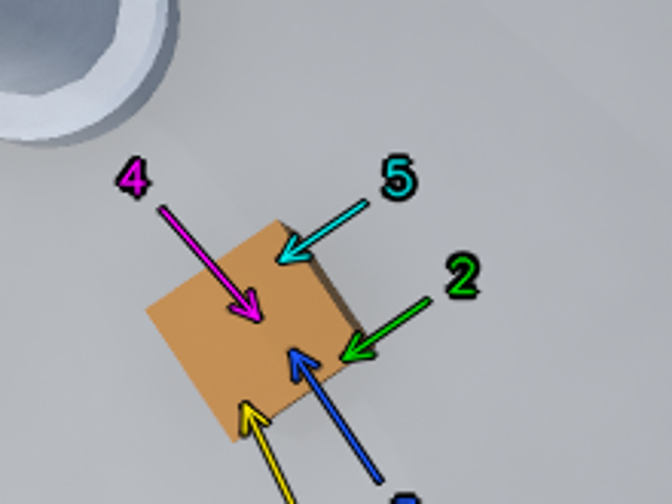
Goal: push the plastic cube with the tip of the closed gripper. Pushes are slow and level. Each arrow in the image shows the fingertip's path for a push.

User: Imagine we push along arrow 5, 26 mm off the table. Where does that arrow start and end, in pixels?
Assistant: From [364, 203] to [281, 260]

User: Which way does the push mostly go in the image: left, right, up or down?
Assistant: left

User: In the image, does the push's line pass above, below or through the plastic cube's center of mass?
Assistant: Above it

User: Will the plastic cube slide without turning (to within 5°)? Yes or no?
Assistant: No
